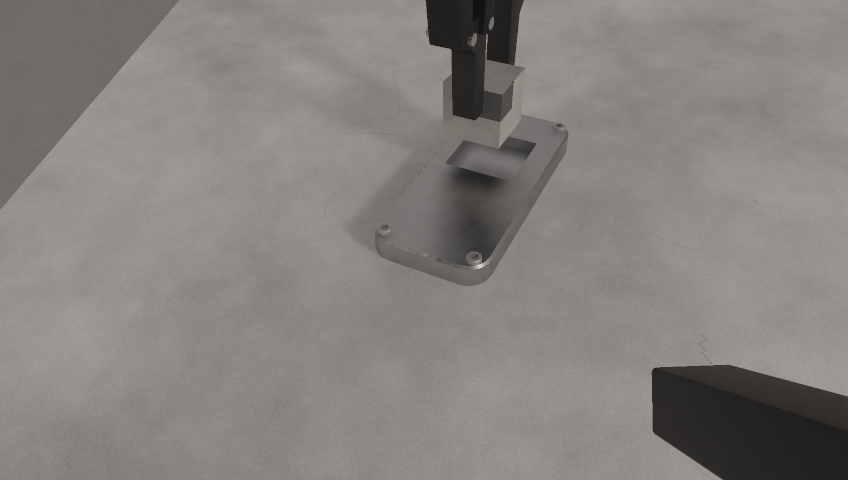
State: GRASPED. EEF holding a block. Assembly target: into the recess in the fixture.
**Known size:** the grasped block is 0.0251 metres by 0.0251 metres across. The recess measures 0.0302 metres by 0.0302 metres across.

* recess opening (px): (491, 153)
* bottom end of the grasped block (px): (482, 127)
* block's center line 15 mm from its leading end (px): (483, 95)
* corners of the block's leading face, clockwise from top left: (467, 107), (520, 120), (498, 148), (442, 134)
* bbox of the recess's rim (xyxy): [445, 127, 536, 181]
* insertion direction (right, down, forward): [0.03, 0.74, 0.67]
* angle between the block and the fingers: 0°
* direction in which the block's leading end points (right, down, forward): [0.01, 0.76, 0.65]
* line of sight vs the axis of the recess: 55°
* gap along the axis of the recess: 11.4 mm
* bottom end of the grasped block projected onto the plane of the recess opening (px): (481, 149)
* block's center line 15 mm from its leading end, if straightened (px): (483, 96)
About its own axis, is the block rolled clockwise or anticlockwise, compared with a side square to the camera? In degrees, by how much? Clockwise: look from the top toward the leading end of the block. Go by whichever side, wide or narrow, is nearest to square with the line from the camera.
clockwise, 22°
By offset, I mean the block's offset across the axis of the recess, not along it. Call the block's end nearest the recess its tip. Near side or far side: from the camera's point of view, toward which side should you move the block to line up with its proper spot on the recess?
Near side
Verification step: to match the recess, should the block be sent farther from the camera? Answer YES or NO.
NO
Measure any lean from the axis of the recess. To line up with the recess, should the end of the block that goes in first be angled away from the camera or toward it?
away
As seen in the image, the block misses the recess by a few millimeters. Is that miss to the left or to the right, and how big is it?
To the left, 4.4 mm
